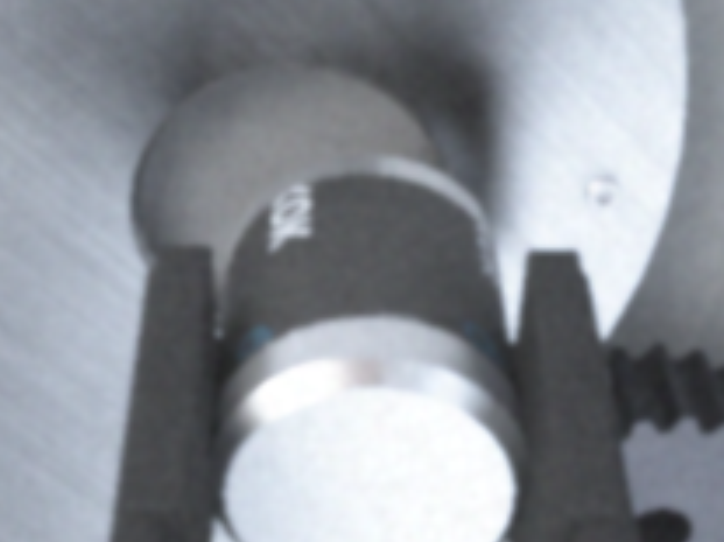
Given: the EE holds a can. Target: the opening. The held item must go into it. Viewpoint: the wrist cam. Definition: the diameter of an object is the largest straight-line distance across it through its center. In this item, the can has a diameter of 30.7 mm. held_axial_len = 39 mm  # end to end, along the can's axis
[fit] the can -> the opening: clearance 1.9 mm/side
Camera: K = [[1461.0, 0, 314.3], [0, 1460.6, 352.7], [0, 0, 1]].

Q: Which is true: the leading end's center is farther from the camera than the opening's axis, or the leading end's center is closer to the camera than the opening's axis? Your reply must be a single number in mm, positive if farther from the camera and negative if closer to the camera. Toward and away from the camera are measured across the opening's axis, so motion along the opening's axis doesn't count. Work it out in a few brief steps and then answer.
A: Leading end at [362, 262], opening at [292, 214]
Gap along the axis ≈ 1.0 mm
Pushed straight in, it lands at [361, 257]
Its miss has a component of 48.9 px farther from the camera
Scale that way ≈ 7.54 px/mm
Offset = 48.9 / 7.54 = 6.5 mm
Answer: 6.5
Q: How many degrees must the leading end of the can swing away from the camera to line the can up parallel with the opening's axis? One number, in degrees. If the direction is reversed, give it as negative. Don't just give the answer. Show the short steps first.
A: If it were straight, the can would be seen about 33° from end-on
It's seen about 35° from end-on
Its rear end leans 35 - 33 = 2° farther from the camera, so its leading end points closer to the camera
Answer: 2
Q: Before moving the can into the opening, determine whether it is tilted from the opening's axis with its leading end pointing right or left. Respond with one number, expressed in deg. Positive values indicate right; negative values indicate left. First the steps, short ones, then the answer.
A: Leading end at [362, 262]
30 mm back along its center line: [367, 437]
If it were straight, that would be at [381, 426]
The difference has a component of 15.0 px left
At about 10.23 px/mm, that's 15.0 / 10.23 = 1.5 mm
Its rear end leans asin(1.5 / 30) = 3° that way, so its leading end points right
Answer: 3
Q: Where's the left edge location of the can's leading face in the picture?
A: [246, 268]
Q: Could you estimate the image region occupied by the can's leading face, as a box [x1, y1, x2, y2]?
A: [246, 161, 478, 352]
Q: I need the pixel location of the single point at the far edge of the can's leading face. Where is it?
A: [368, 353]
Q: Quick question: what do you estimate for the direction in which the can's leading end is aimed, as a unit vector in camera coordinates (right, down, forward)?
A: [0.01, -0.62, 0.78]
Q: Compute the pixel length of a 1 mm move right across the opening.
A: 8.9
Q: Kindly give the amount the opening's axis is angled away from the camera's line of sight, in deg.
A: 30°
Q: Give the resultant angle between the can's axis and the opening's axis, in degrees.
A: 4°
